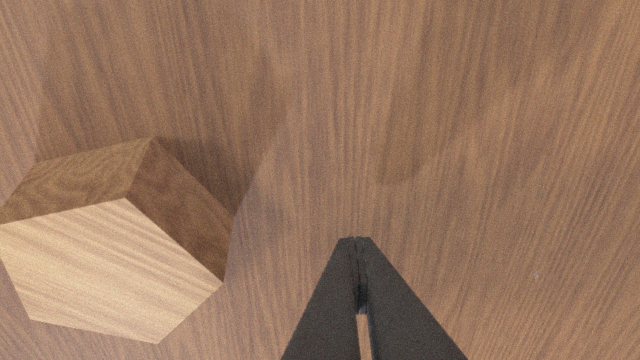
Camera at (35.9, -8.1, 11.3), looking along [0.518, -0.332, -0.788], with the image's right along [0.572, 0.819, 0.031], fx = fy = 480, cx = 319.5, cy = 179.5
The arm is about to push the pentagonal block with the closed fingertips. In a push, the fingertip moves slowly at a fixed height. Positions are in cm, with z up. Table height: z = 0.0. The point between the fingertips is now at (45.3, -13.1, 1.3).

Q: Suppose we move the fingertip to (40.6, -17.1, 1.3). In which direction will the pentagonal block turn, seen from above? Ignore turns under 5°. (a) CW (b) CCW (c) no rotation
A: b

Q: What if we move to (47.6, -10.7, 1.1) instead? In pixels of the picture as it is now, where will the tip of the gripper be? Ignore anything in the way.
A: (456, 255)

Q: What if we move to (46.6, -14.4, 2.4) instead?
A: (341, 317)

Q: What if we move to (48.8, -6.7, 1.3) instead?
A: (598, 226)
